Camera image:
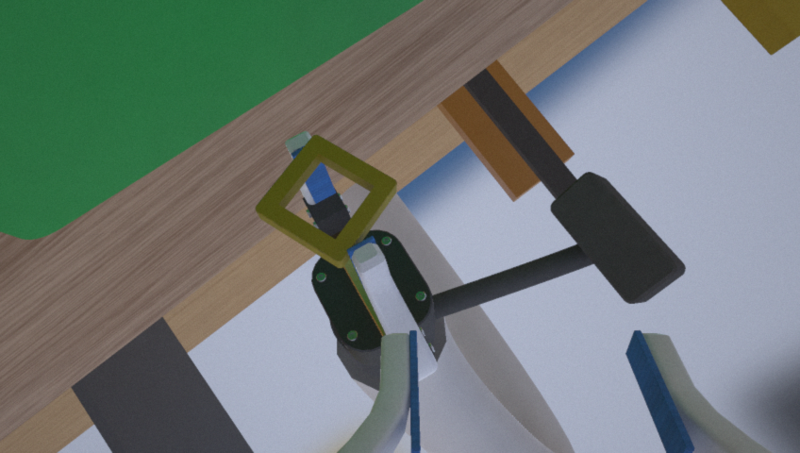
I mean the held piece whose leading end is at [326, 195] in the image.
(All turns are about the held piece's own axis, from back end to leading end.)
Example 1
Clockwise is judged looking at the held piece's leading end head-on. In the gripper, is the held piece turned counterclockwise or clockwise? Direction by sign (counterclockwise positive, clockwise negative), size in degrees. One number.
28.3

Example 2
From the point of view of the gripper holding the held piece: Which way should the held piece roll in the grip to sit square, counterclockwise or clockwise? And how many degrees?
28.3° counterclockwise

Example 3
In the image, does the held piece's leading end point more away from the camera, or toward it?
Toward

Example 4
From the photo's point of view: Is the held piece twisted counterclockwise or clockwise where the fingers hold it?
Counterclockwise
